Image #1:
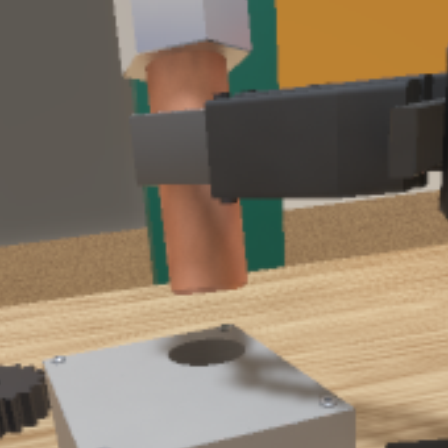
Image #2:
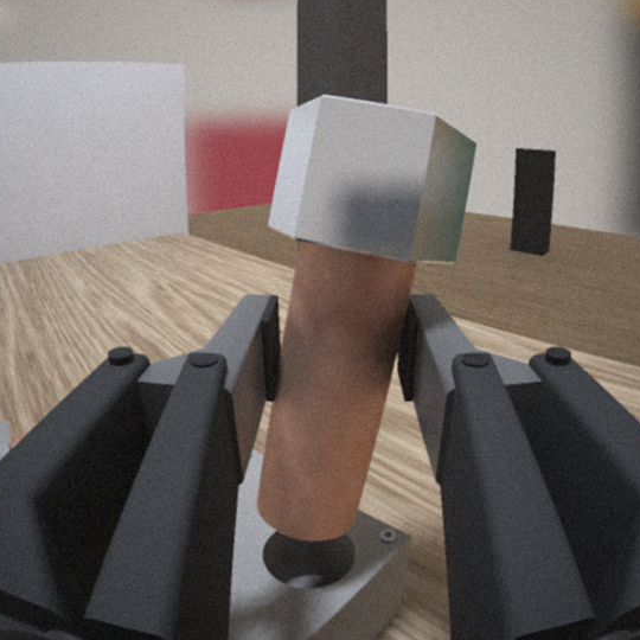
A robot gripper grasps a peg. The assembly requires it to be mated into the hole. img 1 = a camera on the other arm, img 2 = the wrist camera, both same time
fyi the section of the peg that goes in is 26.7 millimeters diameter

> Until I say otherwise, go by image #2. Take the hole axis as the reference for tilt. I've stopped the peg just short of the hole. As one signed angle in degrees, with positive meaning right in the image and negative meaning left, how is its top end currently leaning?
12°
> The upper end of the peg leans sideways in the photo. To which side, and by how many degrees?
Right, 12°
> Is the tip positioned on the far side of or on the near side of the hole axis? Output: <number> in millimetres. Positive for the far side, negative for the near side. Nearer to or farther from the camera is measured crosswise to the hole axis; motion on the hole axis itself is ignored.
-3.4
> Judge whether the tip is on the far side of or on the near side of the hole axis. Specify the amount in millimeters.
3.4 mm to the near side
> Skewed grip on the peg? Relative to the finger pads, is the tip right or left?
Left
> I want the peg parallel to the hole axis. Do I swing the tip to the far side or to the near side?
Far side
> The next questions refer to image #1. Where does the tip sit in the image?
[209, 292]
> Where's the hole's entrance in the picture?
[206, 351]
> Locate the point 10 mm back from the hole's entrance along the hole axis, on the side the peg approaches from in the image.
[204, 325]
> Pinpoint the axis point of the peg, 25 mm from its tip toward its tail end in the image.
[202, 217]
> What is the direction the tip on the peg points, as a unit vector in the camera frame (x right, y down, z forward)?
[0.11, 0.98, 0.16]
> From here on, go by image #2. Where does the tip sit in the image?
[305, 514]
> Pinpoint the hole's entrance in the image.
[308, 553]
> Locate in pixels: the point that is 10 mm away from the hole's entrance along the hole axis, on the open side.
[307, 533]
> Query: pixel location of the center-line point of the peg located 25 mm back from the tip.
[321, 438]
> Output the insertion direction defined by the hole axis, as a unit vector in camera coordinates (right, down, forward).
[0.00, 0.98, 0.20]
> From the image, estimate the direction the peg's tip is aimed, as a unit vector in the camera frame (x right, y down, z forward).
[-0.19, 0.98, 0.05]
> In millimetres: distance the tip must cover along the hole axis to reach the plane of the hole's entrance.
22.4 mm
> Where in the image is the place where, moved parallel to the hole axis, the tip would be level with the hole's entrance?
[308, 561]
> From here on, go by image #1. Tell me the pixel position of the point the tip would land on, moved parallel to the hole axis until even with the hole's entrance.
[214, 352]
